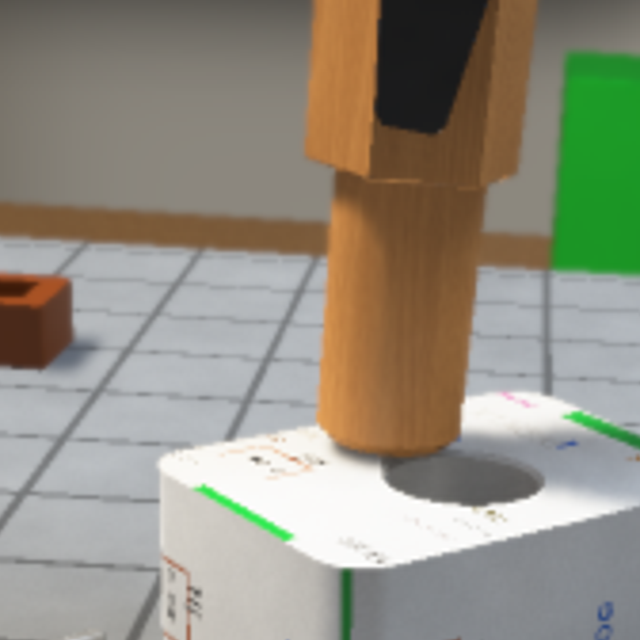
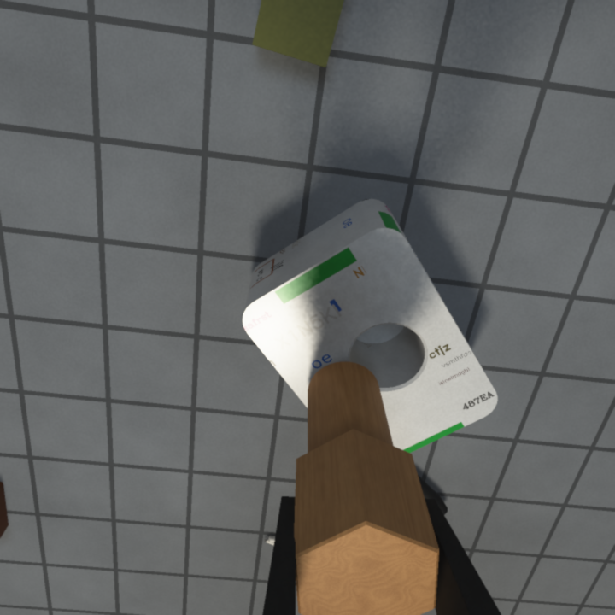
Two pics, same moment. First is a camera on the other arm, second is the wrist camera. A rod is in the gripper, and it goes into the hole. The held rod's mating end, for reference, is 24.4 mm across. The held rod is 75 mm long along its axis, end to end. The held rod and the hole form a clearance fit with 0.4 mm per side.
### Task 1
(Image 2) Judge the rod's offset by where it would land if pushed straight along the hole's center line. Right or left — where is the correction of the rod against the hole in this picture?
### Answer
Right
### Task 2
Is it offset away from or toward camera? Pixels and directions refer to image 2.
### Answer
Away
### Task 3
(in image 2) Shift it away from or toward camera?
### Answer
Toward
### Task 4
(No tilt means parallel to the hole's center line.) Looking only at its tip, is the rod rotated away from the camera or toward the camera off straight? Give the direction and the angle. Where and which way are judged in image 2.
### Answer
Away from the camera, 3°
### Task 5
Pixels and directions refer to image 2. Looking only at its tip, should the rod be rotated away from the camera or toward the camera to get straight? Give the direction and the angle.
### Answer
Toward the camera, 3°
